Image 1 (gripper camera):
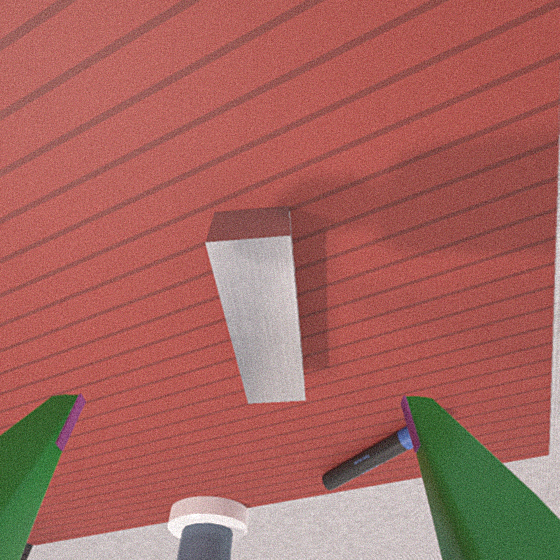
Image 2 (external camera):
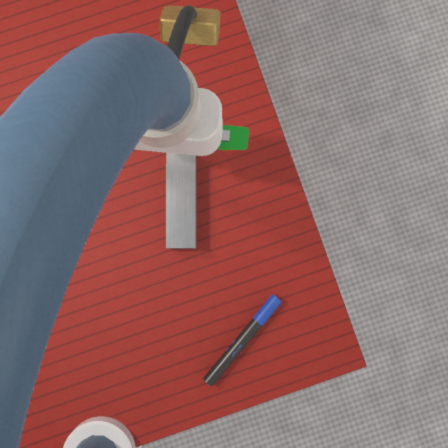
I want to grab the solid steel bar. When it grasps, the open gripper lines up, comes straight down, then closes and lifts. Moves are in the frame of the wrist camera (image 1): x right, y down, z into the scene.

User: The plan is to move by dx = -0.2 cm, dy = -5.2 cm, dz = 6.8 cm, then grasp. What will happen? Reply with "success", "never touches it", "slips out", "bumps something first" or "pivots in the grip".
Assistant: pivots in the grip
